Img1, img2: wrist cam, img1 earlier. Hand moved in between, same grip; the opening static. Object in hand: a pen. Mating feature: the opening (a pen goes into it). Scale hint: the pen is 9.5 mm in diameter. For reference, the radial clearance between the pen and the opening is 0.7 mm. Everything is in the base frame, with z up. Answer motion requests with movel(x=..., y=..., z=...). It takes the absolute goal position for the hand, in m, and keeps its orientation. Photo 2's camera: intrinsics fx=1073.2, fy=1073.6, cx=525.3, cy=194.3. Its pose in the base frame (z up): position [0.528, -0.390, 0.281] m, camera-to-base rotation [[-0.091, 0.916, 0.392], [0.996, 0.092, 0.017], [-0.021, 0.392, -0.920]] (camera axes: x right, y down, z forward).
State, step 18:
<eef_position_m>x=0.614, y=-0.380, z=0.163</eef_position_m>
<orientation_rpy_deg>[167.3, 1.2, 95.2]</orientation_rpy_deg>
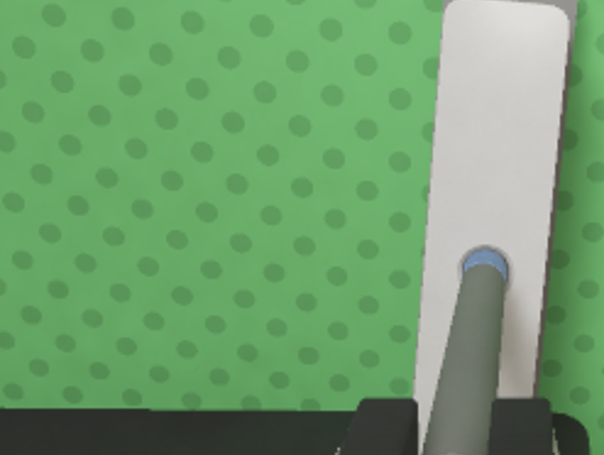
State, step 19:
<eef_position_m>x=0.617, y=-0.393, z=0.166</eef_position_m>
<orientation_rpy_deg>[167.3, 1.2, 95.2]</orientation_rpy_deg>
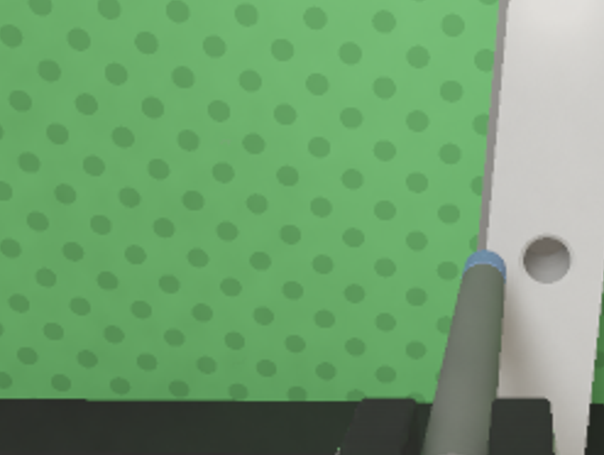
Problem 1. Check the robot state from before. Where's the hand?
x=0.617, y=-0.393, z=0.166
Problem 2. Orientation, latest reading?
[167.3, 1.2, 95.2]
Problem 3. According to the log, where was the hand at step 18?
x=0.614, y=-0.380, z=0.163
